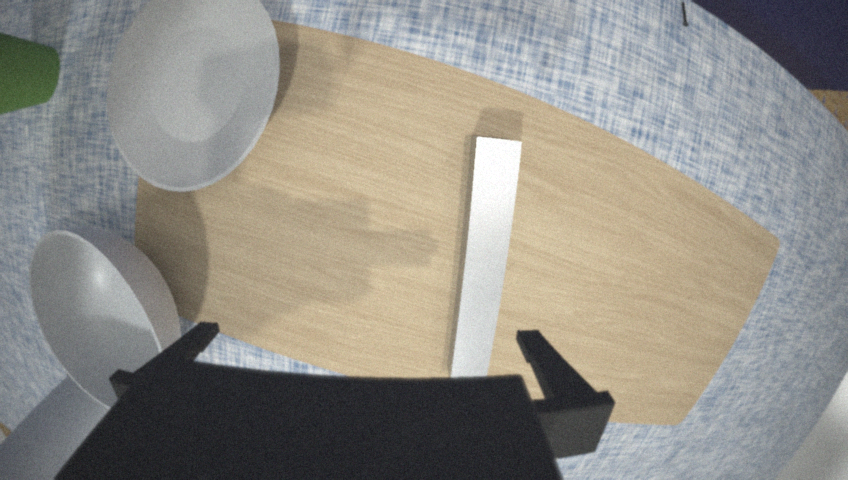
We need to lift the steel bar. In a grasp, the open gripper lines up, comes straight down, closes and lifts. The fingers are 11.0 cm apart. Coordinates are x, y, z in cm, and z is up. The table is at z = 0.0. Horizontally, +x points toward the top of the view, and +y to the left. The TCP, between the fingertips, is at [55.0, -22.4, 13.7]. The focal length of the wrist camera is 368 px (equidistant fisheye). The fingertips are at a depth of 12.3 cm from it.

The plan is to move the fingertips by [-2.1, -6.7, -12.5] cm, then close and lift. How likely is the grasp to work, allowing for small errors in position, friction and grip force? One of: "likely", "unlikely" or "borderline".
likely
